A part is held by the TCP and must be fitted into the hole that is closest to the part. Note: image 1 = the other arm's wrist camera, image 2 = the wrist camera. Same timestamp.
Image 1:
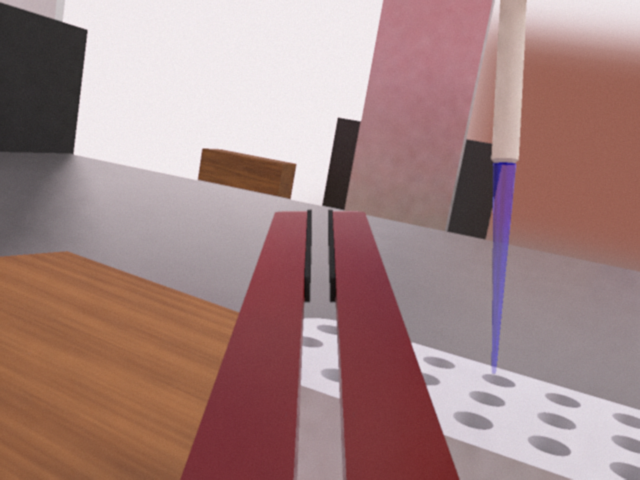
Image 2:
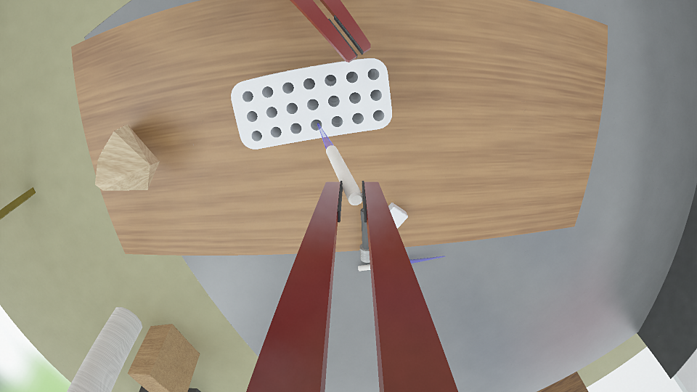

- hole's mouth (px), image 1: (498,380)
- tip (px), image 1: (493,373)
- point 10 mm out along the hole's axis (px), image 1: (507,342)
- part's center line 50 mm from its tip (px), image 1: (504,173)
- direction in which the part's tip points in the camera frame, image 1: [-0.06, 1.00, -0.02]
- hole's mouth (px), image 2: (316,125)
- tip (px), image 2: (317,123)
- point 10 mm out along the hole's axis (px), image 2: (315,127)
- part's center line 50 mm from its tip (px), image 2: (330,148)
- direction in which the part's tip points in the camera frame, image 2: [-0.25, -0.50, 0.83]
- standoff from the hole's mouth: 1.8 mm
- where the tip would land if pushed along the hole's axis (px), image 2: (318,123)
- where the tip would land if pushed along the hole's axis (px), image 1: (492,380)
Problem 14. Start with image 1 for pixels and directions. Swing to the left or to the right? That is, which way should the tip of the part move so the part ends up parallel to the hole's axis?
left
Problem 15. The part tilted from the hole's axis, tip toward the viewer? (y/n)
yes
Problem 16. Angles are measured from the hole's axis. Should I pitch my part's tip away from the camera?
Yes.
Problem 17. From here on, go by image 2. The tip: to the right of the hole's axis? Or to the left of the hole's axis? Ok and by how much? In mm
right, 1.3 mm
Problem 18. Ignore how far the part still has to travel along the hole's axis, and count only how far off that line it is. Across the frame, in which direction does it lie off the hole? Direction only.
right
